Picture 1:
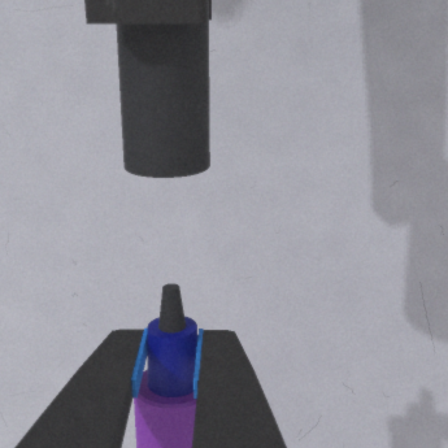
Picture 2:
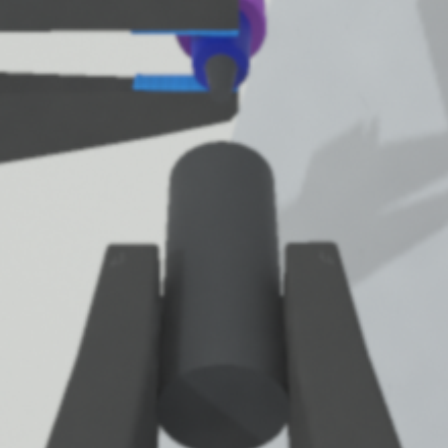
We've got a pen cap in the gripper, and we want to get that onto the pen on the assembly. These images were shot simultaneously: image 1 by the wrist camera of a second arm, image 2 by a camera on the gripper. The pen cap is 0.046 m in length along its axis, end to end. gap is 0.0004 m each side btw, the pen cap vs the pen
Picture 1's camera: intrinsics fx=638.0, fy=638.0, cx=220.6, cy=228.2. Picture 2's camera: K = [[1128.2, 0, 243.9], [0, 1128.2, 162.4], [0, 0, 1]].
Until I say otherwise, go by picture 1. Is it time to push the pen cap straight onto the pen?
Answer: Yes. It's lined up and straight, so slide it straight on.
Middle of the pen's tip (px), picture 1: [171, 287]
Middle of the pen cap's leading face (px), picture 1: [167, 167]
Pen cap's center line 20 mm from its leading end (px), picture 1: [163, 59]
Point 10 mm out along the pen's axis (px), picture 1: [169, 241]
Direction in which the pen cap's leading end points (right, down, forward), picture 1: [0.00, 0.94, 0.33]
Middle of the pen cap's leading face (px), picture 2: [221, 182]
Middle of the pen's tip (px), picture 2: [221, 95]
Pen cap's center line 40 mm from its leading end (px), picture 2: [223, 374]
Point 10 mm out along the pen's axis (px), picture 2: [221, 127]
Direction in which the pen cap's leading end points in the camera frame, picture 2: [-0.02, -0.59, 0.81]
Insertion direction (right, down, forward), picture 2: [-0.02, -0.59, 0.81]
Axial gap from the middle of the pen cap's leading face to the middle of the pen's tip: 25 mm
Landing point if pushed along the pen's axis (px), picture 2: [221, 95]
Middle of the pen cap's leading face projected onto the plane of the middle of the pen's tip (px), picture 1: [171, 287]
